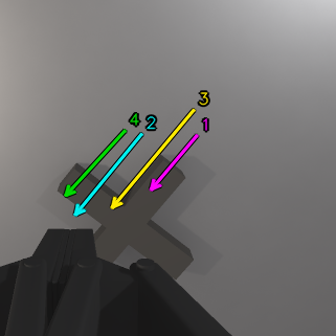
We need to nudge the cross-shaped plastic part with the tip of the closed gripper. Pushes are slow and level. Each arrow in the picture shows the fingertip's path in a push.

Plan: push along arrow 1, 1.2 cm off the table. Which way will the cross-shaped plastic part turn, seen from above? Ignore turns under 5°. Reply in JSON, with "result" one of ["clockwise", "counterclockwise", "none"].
{"result": "none"}
